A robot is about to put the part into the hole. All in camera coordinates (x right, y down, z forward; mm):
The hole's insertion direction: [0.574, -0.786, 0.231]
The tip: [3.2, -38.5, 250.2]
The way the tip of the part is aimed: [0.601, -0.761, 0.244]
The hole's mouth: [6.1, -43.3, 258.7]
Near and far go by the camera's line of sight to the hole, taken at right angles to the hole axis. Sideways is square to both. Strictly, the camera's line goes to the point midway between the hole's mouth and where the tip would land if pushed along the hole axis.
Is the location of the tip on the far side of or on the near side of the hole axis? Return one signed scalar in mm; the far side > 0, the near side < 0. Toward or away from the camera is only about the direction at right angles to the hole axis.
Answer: -7

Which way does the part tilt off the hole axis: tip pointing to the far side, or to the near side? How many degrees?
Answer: 1° to the far side

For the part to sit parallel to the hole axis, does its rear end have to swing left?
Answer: No
